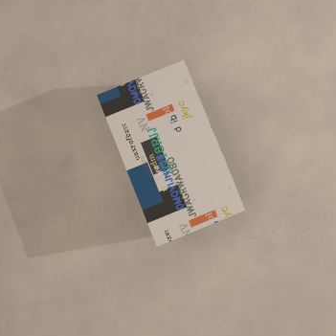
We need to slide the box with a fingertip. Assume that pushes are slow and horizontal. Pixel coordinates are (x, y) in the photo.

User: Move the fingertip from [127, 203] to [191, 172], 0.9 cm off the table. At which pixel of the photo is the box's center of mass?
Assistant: [176, 154]

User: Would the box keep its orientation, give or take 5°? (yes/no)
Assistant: no
